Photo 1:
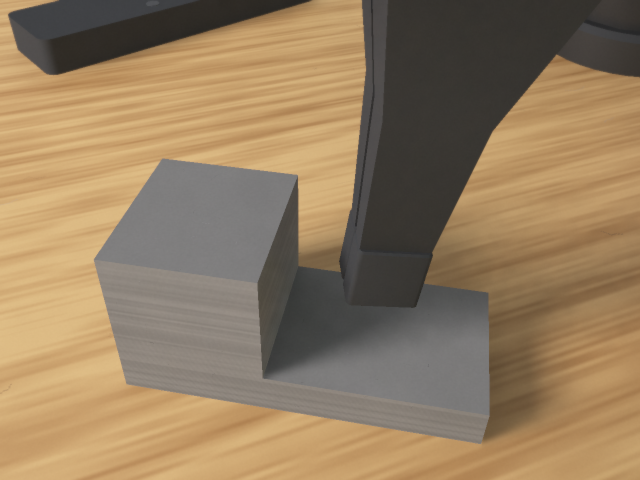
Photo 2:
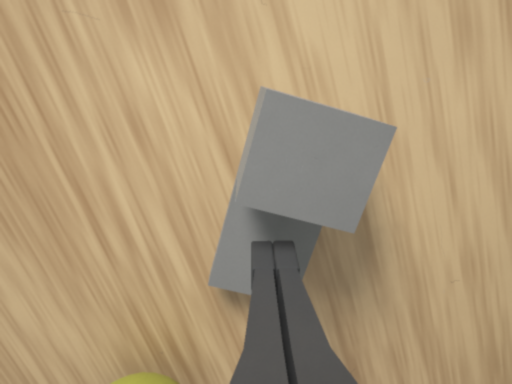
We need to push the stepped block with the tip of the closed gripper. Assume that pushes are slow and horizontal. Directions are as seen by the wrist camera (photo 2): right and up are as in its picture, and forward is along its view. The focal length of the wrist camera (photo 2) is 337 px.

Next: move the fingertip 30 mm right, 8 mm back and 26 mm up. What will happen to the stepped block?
It slides, and turns counterclockwise by about 20° (seen from above).
